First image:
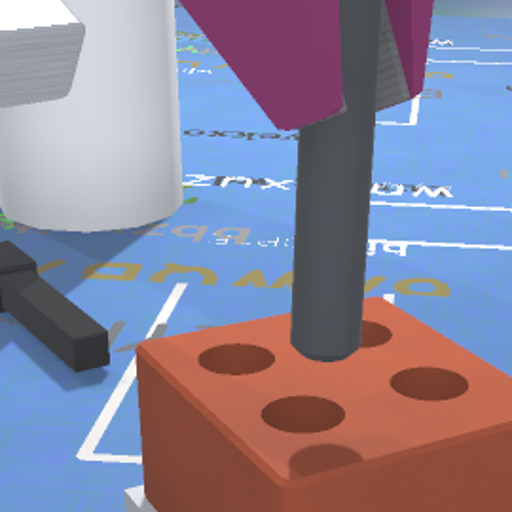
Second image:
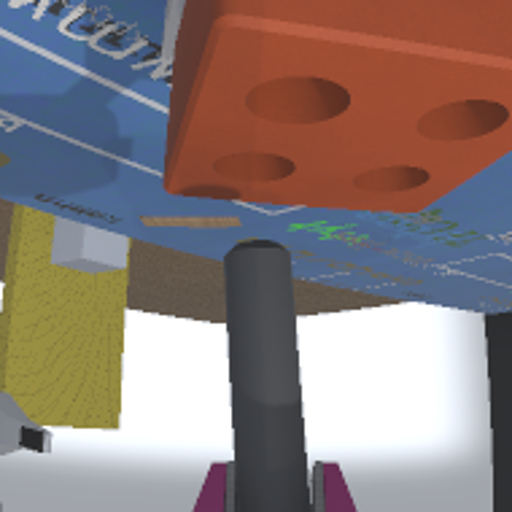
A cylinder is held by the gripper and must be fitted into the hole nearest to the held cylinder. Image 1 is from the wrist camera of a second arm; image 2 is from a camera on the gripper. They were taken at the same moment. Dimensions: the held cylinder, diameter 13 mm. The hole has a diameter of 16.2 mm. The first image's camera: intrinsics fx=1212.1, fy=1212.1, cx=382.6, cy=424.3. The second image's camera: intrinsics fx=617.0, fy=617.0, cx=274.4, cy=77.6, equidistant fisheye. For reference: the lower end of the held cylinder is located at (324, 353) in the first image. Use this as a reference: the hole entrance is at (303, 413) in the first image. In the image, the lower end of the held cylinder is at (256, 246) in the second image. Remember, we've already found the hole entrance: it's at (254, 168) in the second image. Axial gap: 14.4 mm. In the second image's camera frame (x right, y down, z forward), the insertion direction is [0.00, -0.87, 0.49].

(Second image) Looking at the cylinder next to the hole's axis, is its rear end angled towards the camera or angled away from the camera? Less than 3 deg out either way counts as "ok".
ok

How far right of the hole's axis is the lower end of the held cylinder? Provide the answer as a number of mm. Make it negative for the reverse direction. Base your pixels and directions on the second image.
+0.6

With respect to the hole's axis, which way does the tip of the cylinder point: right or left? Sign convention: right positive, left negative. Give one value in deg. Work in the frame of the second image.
-4

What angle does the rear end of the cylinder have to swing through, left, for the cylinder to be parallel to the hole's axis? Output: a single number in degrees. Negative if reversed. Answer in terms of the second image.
+4

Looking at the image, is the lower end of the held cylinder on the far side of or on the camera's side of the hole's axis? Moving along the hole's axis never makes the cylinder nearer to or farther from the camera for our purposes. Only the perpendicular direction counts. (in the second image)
Far side

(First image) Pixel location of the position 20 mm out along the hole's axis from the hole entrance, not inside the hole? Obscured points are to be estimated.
(303, 317)

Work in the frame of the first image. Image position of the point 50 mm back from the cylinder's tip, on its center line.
(339, 75)

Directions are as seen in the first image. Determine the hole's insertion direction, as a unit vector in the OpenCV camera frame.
[-0.03, 0.89, 0.46]

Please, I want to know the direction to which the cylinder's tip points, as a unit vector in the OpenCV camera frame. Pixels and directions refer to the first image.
[-0.07, 0.91, 0.40]

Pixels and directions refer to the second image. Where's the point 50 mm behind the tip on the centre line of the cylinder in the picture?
(273, 503)

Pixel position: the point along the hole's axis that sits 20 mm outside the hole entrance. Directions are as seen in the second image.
(252, 268)

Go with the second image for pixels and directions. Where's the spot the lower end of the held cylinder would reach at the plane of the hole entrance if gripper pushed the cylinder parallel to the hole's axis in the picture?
(257, 177)

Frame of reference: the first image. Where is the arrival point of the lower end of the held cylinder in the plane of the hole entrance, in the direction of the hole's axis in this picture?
(324, 422)
